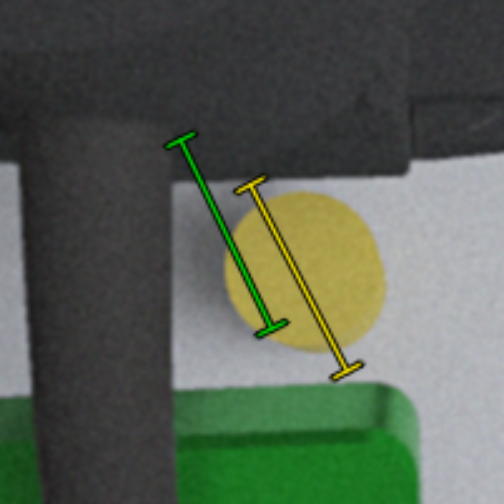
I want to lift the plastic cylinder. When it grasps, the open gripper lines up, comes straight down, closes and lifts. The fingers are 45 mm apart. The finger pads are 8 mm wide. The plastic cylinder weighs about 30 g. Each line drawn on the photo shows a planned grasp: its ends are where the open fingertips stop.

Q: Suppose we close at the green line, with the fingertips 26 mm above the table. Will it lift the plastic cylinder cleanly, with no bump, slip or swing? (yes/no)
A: no
